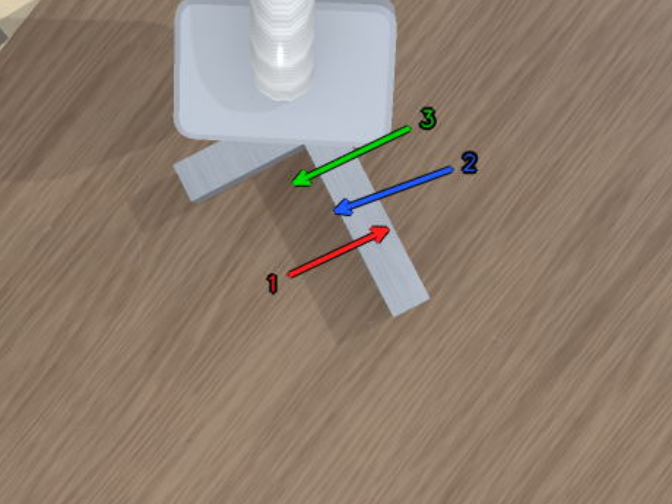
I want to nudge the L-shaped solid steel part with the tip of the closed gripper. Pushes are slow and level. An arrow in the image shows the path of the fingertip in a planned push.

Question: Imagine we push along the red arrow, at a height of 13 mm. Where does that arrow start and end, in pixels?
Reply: From (290, 274) to (385, 229)

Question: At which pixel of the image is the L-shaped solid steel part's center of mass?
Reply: (316, 187)

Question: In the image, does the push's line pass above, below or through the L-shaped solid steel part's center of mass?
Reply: Below it

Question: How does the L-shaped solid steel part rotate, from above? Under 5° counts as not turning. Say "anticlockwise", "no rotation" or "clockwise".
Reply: anticlockwise
